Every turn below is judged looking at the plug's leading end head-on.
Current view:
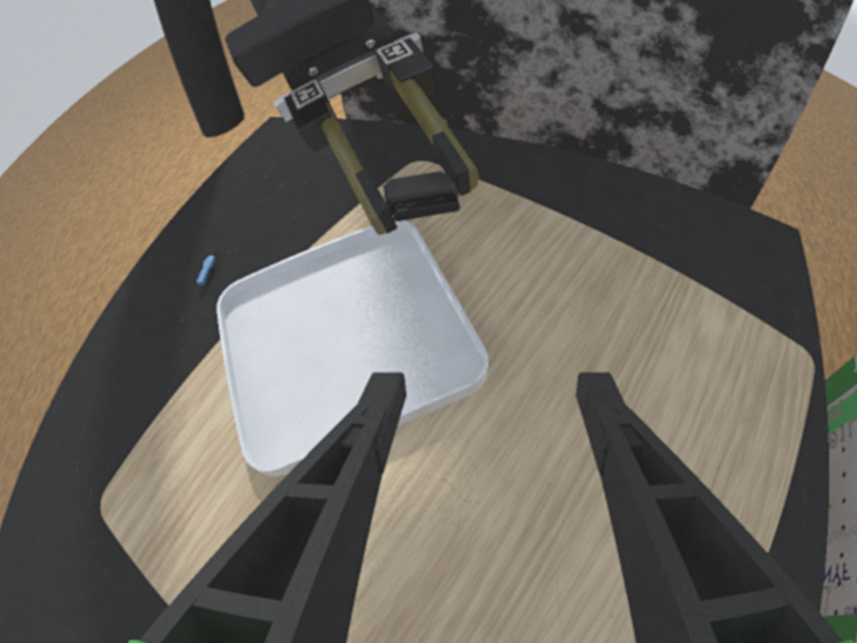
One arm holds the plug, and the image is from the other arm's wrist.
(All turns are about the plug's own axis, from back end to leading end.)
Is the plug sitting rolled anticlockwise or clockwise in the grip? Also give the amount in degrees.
16° clockwise
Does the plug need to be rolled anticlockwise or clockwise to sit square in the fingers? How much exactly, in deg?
16° anticlockwise
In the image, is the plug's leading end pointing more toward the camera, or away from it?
Toward
